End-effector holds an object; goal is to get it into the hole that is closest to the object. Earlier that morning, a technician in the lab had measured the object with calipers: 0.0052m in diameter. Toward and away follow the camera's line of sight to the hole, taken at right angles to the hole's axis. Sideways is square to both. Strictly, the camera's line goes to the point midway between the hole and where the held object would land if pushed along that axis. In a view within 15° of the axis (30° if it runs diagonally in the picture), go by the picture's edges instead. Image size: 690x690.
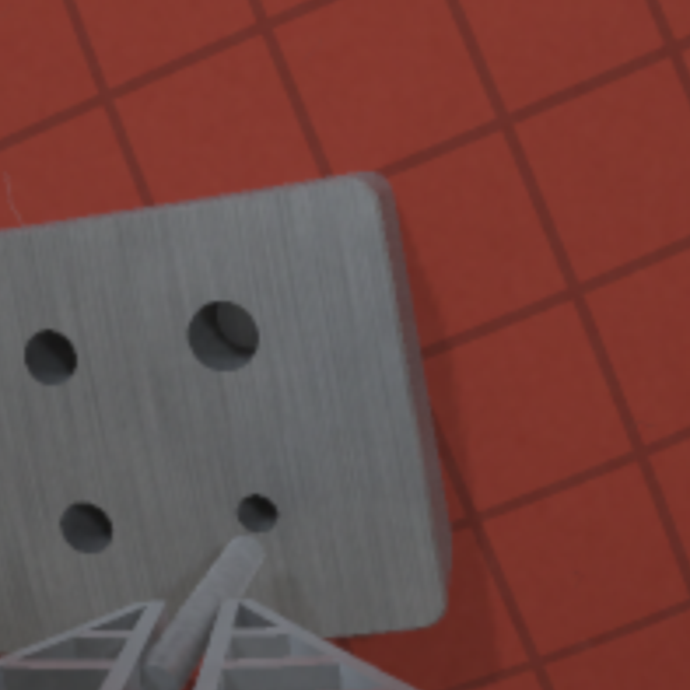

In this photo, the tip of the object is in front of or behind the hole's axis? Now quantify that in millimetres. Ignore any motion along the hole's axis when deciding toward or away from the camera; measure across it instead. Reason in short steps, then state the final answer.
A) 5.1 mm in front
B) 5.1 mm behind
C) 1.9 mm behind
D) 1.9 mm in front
Tip at (245, 553), hole at (257, 514)
Gap along the axis ≈ 10.1 mm
Pushed straight in, it lands at (259, 528)
Its miss has a component of 11.7 px away from the viewer
Scale that way ≈ 6.12 px/mm
Offset = 11.7 / 6.12 = 1.9 mm
So: C
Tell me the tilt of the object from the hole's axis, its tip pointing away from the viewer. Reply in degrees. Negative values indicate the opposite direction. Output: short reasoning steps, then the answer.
Tip at (245, 553)
30 mm back along its center line: (192, 631)
If it were straight, that would be at (191, 645)
The difference has a component of 12.5 px toward the viewer
At about 7.31 px/mm, that's 12.5 / 7.31 = 1.7 mm
Its back end leans asin(1.7 / 30) = 3° that way, so its tip points away from the viewer
So: 3
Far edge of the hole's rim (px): (247, 530)
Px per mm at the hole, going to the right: 6.8
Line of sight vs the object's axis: 22°
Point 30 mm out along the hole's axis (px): (208, 593)
